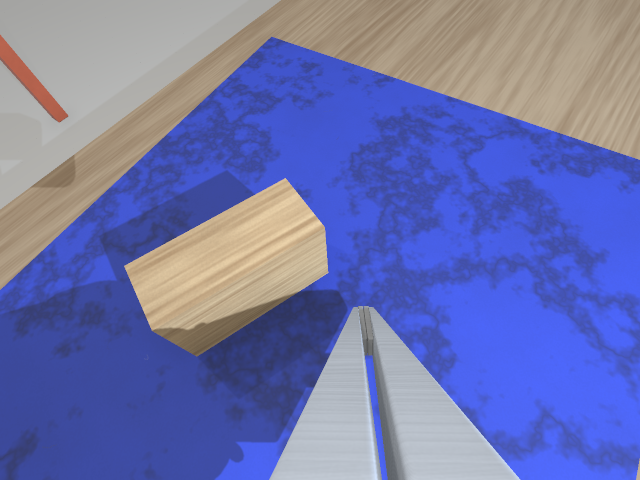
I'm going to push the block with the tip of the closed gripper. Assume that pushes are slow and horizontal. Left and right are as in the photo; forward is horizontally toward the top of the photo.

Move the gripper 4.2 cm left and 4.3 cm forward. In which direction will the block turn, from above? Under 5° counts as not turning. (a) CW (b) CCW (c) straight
b

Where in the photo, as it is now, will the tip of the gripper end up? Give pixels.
(268, 226)

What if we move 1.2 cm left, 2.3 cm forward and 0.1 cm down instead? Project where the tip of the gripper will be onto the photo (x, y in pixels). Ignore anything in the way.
(332, 264)

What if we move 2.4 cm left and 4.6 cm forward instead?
(306, 221)

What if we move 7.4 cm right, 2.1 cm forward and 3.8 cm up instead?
(582, 217)
